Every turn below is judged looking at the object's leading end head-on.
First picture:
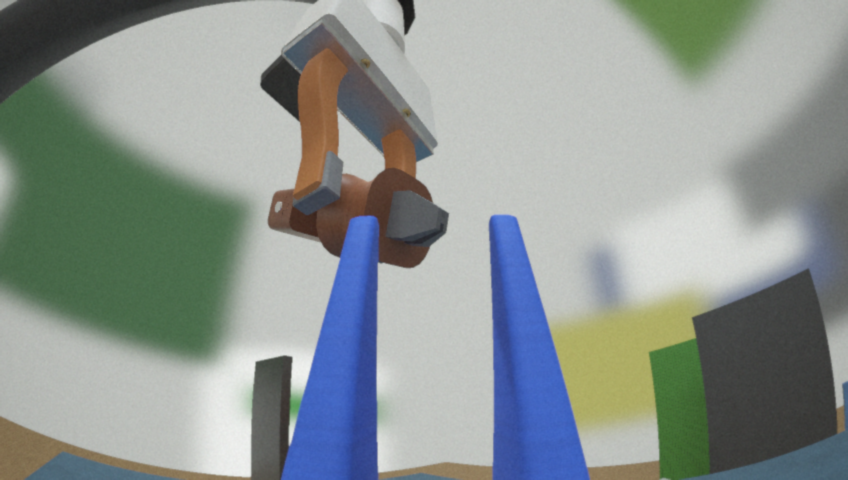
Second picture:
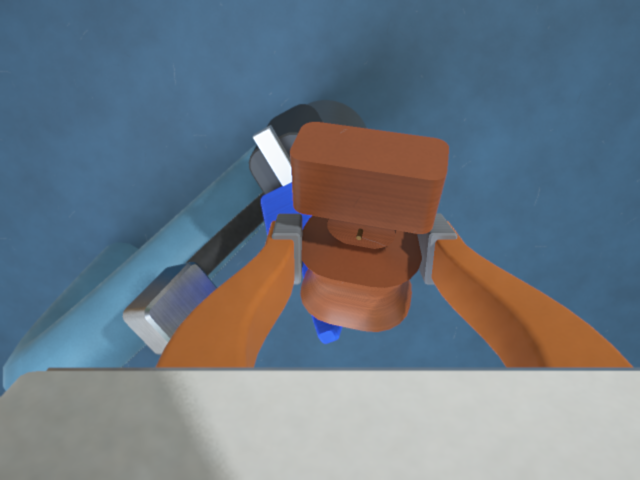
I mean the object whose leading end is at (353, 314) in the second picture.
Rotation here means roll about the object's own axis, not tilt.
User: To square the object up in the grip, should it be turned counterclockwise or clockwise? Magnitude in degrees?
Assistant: 14° clockwise

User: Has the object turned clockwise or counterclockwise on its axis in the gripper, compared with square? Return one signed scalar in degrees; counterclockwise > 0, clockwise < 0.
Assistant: +14

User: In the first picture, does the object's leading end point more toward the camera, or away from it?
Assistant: Toward
